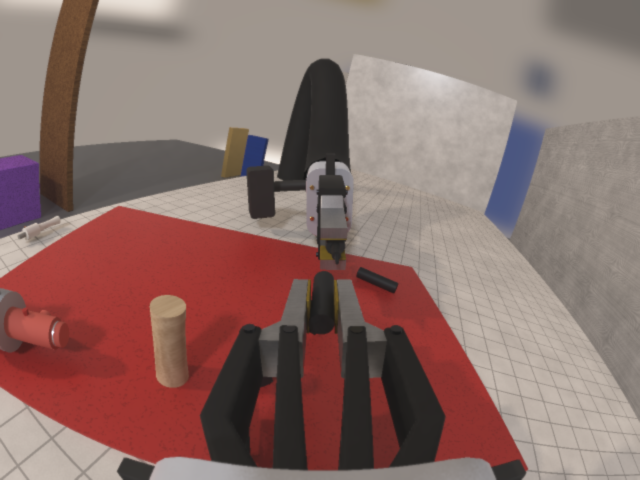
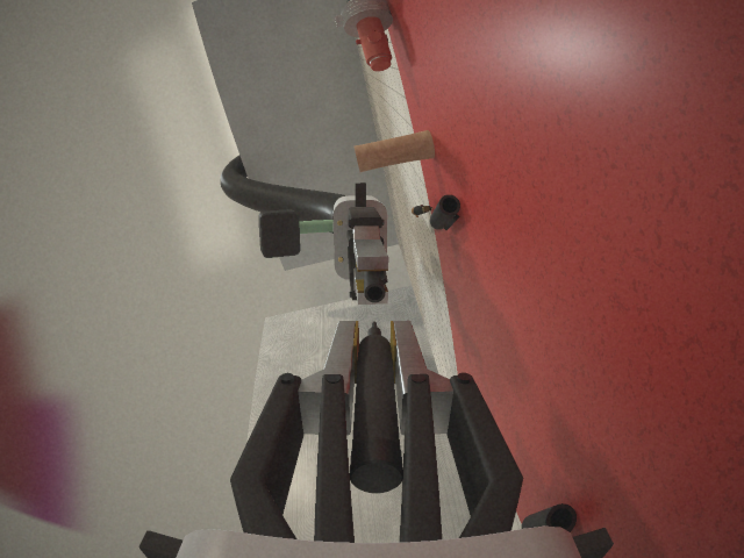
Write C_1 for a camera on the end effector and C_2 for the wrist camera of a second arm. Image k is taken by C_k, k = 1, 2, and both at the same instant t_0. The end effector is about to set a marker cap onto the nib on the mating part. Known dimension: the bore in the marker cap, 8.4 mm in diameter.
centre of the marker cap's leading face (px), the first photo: (323, 279)
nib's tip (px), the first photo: (337, 263)
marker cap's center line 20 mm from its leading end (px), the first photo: (322, 298)
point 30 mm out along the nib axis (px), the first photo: (339, 287)
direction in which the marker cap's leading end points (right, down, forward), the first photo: [0.04, -0.37, 0.93]
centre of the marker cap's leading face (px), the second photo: (374, 293)
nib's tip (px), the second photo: (374, 323)
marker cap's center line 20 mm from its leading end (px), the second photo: (373, 280)
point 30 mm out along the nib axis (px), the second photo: (374, 301)
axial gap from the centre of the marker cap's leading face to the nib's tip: 21 mm
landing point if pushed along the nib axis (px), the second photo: (375, 307)
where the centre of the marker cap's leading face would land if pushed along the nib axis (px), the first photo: (323, 263)
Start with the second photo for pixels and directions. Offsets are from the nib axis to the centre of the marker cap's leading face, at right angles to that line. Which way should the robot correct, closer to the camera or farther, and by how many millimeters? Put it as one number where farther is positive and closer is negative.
+9 mm
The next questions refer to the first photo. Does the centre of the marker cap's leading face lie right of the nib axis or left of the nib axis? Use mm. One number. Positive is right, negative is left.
-9
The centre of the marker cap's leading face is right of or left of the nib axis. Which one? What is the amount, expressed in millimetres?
9 mm left
